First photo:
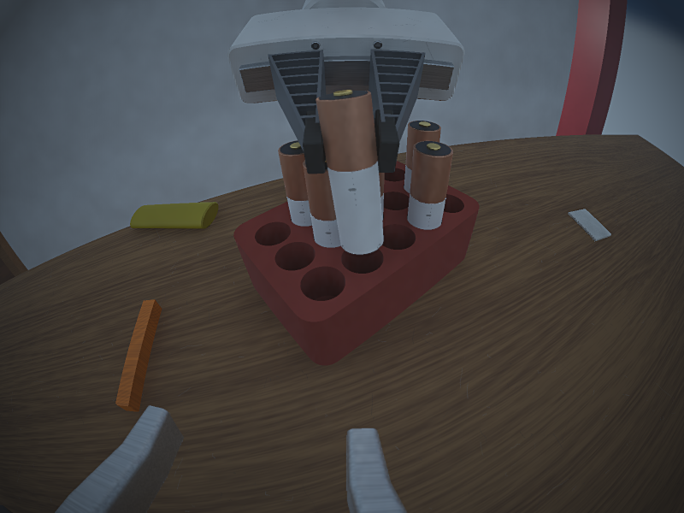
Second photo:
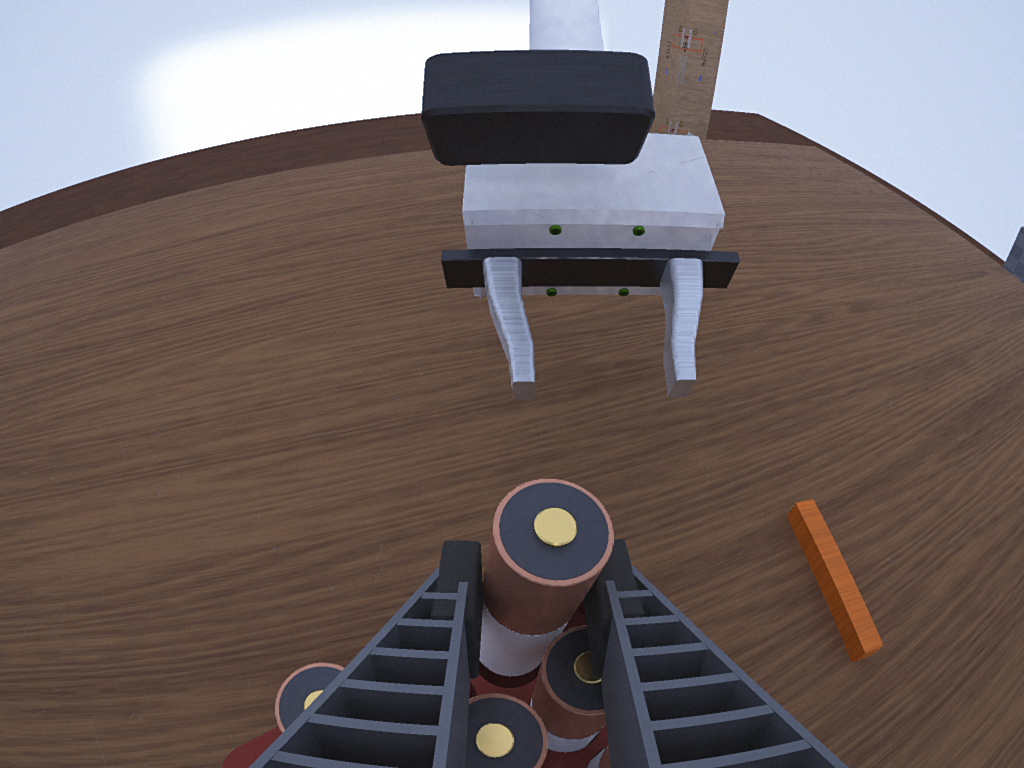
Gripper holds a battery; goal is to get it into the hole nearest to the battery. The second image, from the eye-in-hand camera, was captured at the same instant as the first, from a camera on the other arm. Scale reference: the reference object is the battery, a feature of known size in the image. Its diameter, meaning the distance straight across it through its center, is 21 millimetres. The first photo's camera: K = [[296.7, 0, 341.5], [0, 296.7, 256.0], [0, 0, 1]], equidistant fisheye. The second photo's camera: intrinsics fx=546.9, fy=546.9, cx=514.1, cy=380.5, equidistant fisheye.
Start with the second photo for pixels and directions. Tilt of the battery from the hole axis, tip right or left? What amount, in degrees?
left, 5°

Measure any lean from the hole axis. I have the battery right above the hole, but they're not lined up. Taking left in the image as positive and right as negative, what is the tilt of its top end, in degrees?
-5°

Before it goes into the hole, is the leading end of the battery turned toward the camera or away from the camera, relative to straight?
away

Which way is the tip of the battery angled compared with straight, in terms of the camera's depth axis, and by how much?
Away from the camera, 5°
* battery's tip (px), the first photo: (362, 241)
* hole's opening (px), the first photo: (362, 257)
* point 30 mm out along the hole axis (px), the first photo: (361, 210)
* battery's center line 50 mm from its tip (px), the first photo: (349, 142)
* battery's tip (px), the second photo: (510, 641)
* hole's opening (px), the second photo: (509, 654)
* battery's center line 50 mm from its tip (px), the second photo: (537, 574)
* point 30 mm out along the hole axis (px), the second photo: (512, 615)
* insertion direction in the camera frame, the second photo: [-0.04, 0.74, 0.67]
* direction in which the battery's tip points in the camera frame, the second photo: [-0.11, 0.68, 0.73]
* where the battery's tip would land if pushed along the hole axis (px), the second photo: (509, 654)
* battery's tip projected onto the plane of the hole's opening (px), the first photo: (362, 257)

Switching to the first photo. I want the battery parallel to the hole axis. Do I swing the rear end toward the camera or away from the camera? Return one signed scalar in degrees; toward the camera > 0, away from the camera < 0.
5
